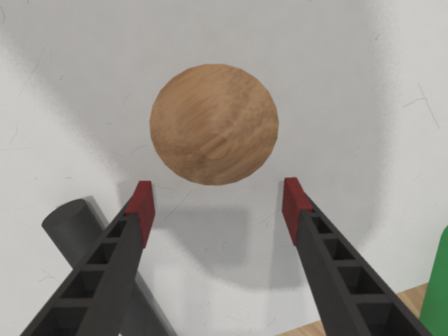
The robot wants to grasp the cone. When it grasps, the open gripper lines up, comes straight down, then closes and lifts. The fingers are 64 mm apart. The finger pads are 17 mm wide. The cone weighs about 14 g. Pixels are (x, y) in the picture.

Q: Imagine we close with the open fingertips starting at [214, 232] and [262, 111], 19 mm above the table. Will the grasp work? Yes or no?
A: No
